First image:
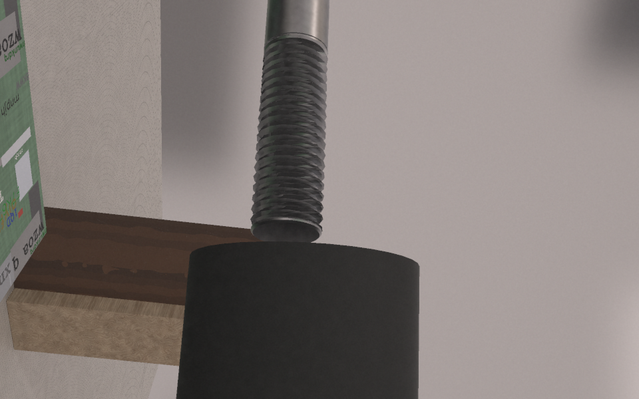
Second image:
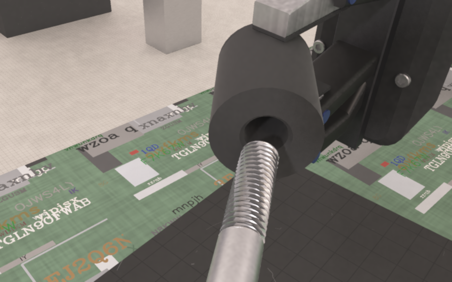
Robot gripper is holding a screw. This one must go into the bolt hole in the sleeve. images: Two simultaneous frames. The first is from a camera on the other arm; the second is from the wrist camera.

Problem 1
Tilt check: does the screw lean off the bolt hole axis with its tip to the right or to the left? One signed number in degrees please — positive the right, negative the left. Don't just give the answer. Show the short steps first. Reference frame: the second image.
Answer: Tip at [260, 154]
30 mm back along its center line: [233, 275]
If it were straight, that would be at [260, 278]
The difference has a component of 26.9 px to the left
At about 6.45 px/mm, that's 26.9 / 6.45 = 4.2 mm
Its back end leans asin(4.2 / 30) = 8° that way, so its tip points to the right
Answer: 8

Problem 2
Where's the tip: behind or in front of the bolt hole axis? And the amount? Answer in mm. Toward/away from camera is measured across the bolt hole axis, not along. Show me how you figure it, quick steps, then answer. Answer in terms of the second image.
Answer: The second image: tip at [260, 154], bolt hole at [266, 137]
The first image: tip at [286, 234], bolt hole at [304, 263]
Let g be the gap along the axis, d the offset away from the second image's camera, and s the offset to the right in the second image
s ≈ -1.3 mm
In the second image it looks 3.6 mm out along the axis: 0.61 g + 0.79 d + 0.01 s = 3.6
In the first image it looks 3.1 mm out along the axis: 0.99 g + 0.02 d + 0.16 s = 3.1
Solving: g = 3.3 mm, d = 2.0 mm
Answer: behind, 2.0 mm

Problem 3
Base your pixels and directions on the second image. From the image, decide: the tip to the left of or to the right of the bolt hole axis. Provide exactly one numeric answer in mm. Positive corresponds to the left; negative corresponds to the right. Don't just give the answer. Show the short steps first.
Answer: Tip at [260, 154], bolt hole at [266, 137]
Gap along the axis ≈ 3.3 mm
Pushed straight in, it lands at [260, 144]
Its miss has a component of 6.1 px to the left
Scale that way ≈ 4.83 px/mm
Offset = 6.1 / 4.83 = 1.3 mm
Answer: 1.3

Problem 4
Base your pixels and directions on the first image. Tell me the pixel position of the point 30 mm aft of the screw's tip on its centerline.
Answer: [298, 8]

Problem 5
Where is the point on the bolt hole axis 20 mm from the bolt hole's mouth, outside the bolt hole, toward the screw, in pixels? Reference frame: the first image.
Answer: [313, 88]

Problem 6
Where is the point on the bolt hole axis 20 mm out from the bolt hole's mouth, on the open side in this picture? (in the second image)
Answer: [267, 207]

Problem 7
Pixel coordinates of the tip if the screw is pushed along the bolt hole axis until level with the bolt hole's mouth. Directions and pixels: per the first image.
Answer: [284, 264]

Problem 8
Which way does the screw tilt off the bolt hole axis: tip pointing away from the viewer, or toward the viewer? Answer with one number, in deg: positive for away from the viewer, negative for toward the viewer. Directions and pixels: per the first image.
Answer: -8

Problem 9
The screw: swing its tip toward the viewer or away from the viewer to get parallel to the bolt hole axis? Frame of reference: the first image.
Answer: away
